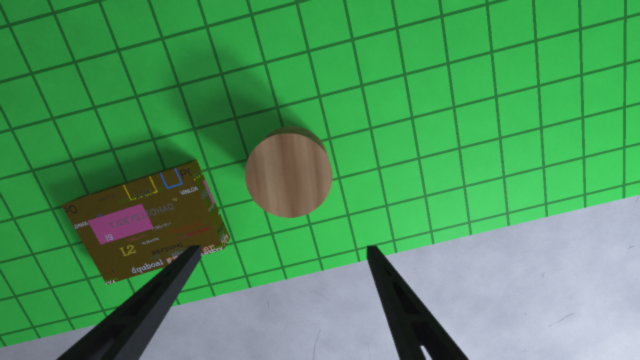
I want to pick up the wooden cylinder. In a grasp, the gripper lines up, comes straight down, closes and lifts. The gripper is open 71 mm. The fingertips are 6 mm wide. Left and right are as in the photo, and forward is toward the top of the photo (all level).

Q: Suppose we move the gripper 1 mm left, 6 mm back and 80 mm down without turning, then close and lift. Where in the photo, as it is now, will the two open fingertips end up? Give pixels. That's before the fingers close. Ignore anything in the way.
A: [239, 202] and [344, 202]

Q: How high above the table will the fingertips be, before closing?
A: 7 mm

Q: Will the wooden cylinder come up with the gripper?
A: No.

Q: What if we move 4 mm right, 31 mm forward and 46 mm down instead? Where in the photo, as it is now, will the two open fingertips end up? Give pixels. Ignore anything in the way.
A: [230, 159] and [361, 160]

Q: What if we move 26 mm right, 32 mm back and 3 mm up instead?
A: [265, 317] and [422, 316]

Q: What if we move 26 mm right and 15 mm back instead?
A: [263, 281] and [421, 280]

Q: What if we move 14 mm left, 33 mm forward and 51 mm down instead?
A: [200, 152] and [328, 154]
